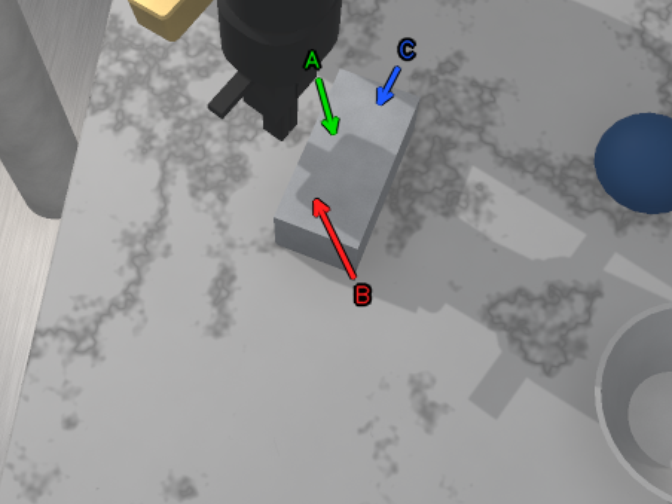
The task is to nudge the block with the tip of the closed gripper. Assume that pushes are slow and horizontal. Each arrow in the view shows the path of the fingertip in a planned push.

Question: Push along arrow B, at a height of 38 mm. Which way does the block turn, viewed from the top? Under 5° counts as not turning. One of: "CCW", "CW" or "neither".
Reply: CW
